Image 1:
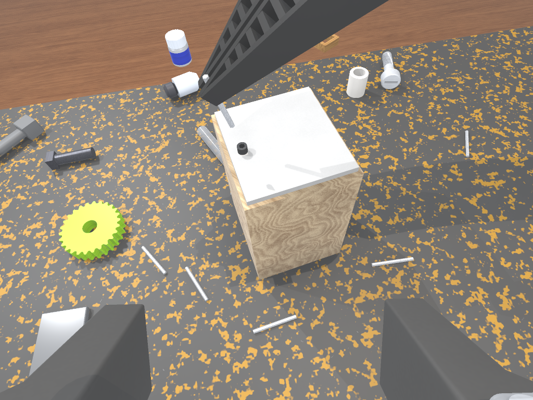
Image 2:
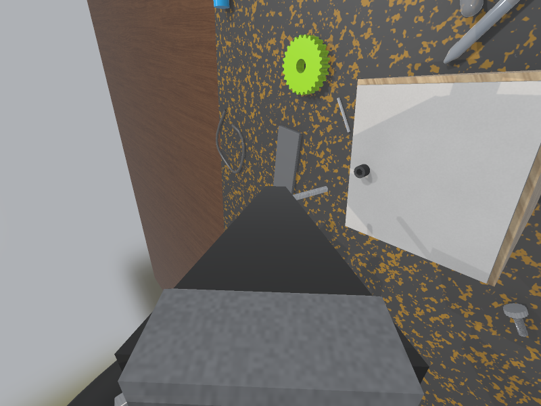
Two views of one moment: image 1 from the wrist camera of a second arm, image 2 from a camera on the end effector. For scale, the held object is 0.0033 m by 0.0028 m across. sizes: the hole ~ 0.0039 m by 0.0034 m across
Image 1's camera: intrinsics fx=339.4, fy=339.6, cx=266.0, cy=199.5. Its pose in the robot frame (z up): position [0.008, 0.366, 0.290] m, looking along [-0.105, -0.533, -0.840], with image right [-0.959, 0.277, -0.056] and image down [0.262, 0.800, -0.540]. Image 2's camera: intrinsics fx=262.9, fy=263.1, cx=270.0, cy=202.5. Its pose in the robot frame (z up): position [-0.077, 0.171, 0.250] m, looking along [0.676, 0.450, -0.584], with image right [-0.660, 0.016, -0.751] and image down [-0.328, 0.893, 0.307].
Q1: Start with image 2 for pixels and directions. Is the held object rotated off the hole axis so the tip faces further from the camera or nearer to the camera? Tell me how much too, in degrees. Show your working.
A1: Tip at (326, 188)
10 mm back along its center line: (309, 193)
If it were straight, that would be at (313, 194)
The difference has a component of 2.8 px further from the camera
At about 1.48 px/mm, that's 2.8 / 1.48 = 1.9 mm
Its tail end leans asin(1.9 / 10) = 11° that way, so its tip points nearer to the camera
Answer: nearer, 11 degrees
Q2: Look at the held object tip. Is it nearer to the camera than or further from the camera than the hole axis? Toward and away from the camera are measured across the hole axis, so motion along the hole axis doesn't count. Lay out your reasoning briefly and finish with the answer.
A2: Image 2: tip at (326, 188), hole at (359, 172)
Image 1: tip at (232, 126), hole at (241, 145)
Let g be the gap along the axis, d the offset away from image 2's camera, and s the offset downward in image 2
s ≈ 1.0 mm
In image 2 it looks 17.4 mm out along the axis: 0.57 g + 0.82 d - 0.01 s = 17.4
In image 1 it looks 11.9 mm out along the axis: 0.67 g - 0.5 d - 0.55 s = 11.9
Solving: g = 22.7 mm, d = 5.5 mm
Answer: further
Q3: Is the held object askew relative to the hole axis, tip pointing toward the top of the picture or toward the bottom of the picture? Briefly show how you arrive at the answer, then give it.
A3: Tip at (326, 188)
10 mm back along its center line: (309, 193)
If it were straight, that would be at (313, 194)
The difference has a component of 2.5 px toward the top of the picture
At about 2.09 px/mm, that's 2.5 / 2.09 = 1.2 mm
Its tail end leans asin(1.2 / 10) = 7° that way, so its tip points toward the bottom of the picture
Answer: down
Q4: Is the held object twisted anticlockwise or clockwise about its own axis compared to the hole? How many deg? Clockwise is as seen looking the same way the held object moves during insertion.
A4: Can't tell exactly from this view: somewhere between 10 degrees clockwise and 33 degrees anticlockwise. I'd look again from closer, or from another side.
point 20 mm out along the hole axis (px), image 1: (237, 122)
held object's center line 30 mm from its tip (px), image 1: (211, 87)
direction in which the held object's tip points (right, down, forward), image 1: [0.27, 0.46, 0.85]
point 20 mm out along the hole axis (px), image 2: (336, 182)
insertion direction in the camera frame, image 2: [0.75, -0.31, 0.58]
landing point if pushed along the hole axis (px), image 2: (352, 177)
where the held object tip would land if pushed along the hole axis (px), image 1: (237, 152)
